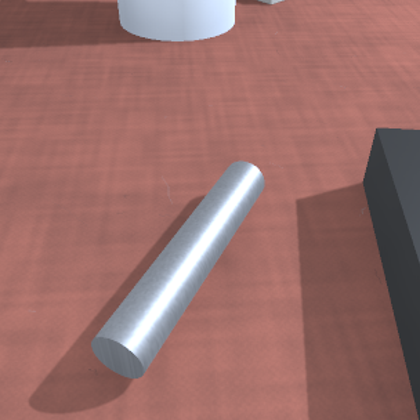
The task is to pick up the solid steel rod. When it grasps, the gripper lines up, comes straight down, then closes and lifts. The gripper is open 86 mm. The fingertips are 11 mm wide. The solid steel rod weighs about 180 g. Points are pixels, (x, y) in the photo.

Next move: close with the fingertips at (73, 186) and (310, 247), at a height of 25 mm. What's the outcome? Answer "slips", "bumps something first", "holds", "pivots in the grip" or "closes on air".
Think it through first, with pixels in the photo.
Way in: clear.
Between the pads: nothing. They close 7 mm short of it.
Answer: closes on air
